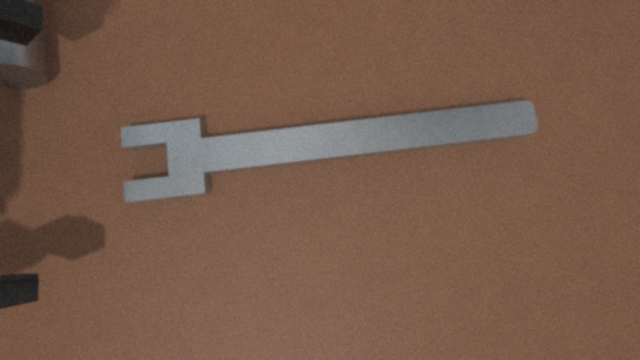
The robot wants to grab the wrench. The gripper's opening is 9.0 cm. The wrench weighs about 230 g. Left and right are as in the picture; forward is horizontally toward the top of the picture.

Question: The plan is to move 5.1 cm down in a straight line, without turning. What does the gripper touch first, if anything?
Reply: The solid steel rod
